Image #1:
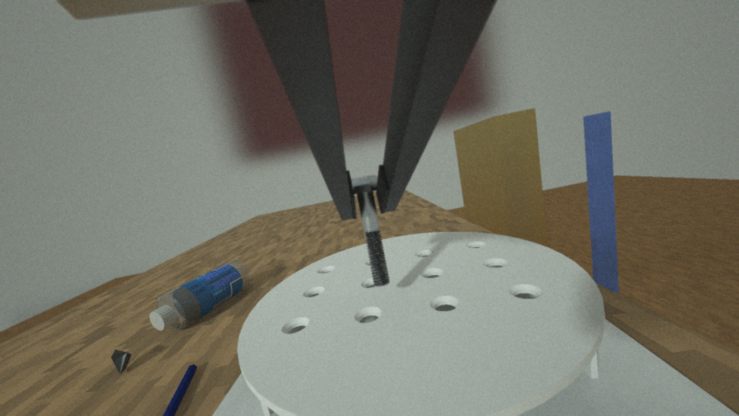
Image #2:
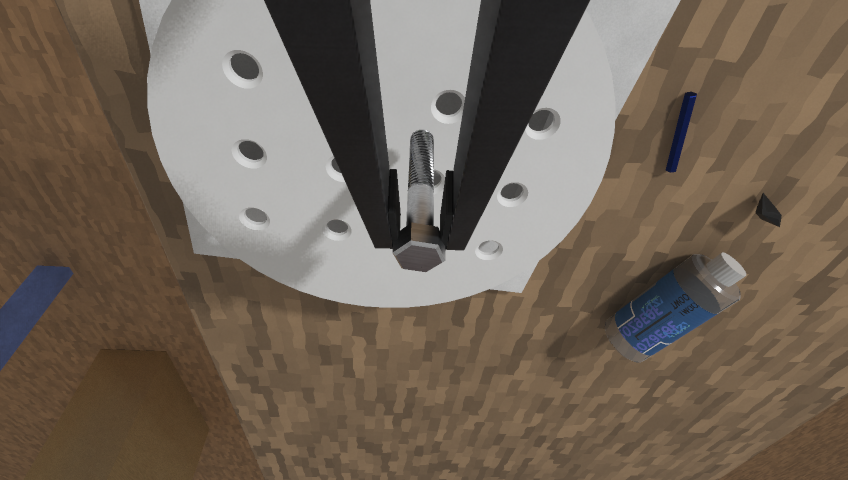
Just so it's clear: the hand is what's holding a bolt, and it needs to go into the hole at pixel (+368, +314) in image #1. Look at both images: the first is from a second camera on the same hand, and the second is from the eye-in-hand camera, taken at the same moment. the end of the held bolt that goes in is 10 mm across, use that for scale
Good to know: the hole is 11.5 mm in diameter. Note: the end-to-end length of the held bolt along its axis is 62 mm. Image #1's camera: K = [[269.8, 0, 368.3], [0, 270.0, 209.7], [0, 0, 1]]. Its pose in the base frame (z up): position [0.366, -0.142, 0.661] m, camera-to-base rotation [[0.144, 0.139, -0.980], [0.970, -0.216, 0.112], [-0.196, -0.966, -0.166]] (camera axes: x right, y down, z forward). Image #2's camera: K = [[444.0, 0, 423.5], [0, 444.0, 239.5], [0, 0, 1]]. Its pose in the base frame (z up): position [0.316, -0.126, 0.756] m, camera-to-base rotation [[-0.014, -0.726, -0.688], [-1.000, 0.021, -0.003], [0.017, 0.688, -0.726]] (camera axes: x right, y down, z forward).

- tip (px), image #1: (381, 284)
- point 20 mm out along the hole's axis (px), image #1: (360, 281)
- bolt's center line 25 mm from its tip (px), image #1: (374, 241)
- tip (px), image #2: (422, 138)
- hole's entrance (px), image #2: (449, 107)
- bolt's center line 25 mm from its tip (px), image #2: (421, 180)
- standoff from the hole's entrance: 11.6 mm
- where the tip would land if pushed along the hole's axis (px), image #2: (421, 124)
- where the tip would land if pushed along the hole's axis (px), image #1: (385, 302)

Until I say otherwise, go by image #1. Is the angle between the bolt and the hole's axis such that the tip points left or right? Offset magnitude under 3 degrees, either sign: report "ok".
ok

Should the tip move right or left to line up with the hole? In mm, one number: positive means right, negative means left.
-11.2

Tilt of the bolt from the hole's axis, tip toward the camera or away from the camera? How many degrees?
7.9 degrees toward

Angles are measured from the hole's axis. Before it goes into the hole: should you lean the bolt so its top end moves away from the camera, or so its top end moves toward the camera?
toward

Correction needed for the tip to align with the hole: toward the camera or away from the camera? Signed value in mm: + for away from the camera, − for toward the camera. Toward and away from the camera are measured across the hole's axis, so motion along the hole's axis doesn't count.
-8.7

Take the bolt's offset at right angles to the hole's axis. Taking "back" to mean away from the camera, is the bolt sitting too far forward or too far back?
too far back

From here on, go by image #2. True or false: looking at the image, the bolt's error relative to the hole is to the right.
False

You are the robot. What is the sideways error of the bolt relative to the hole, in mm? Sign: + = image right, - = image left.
-12.3 mm
